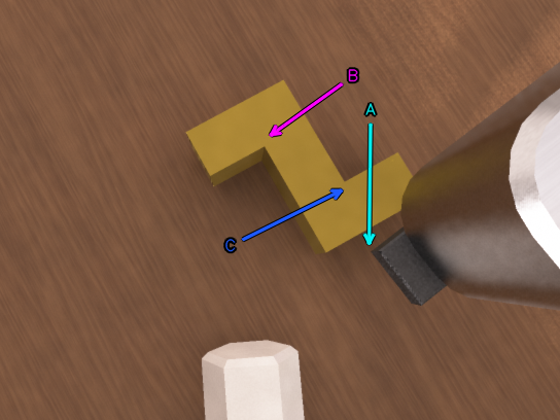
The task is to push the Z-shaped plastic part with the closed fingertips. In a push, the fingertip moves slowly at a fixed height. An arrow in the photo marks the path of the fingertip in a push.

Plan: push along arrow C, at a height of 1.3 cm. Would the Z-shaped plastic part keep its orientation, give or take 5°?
No
